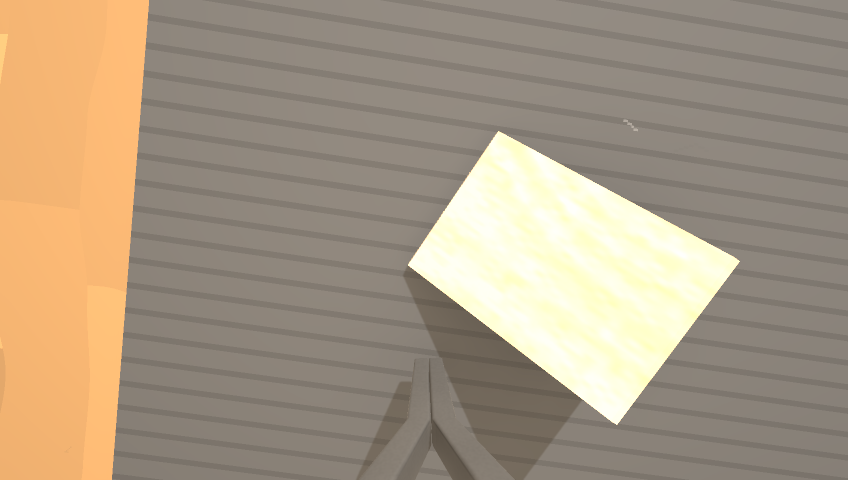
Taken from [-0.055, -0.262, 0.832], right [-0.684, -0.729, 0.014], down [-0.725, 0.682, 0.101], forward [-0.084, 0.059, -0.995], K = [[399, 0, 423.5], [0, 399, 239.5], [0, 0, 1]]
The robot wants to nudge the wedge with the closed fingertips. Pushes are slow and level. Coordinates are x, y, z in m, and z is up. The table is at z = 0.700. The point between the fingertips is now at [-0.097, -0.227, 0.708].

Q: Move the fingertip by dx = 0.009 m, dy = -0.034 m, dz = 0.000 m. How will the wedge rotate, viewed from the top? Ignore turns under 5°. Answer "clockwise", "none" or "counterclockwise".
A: clockwise
